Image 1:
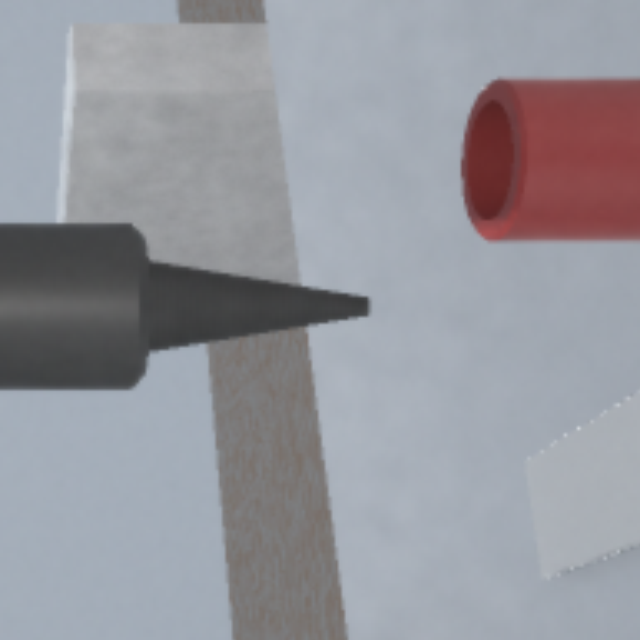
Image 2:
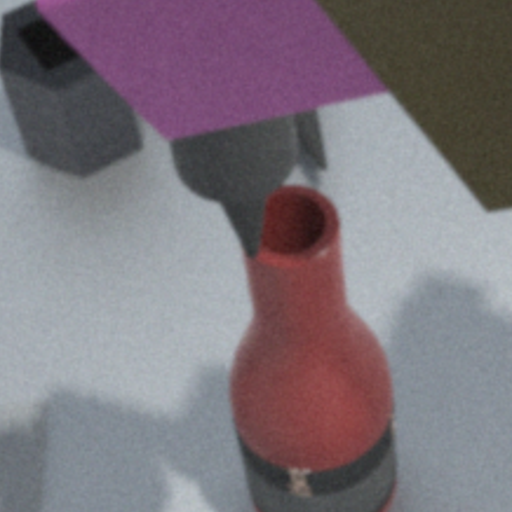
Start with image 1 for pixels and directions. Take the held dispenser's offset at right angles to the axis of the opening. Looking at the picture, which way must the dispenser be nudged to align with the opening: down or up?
Up
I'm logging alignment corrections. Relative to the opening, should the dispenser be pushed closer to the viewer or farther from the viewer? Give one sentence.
It should be pushed farther from the viewer.
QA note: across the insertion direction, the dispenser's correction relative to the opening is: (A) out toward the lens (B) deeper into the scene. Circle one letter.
B
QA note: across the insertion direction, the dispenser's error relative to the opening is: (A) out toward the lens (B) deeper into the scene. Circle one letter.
A
